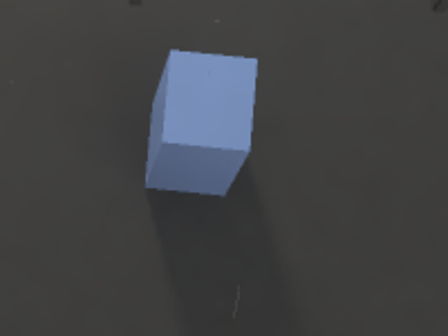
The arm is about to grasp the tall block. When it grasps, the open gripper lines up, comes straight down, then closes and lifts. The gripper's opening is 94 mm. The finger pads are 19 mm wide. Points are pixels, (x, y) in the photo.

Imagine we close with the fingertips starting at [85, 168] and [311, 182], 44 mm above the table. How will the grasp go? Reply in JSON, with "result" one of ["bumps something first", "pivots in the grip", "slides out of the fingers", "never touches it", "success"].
{"result": "success"}
